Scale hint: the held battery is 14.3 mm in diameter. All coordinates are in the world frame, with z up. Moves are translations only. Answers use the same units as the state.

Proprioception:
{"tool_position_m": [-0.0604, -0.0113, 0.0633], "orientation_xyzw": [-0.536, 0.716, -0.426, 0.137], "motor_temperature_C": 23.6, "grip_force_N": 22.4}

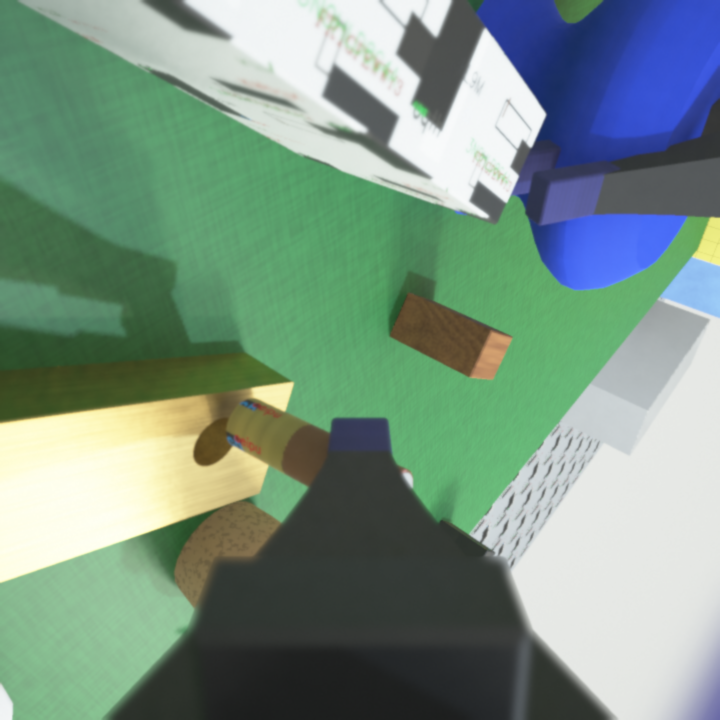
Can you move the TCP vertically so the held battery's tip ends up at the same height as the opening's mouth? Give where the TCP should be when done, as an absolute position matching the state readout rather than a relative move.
[-0.0604, -0.0113, 0.0597]
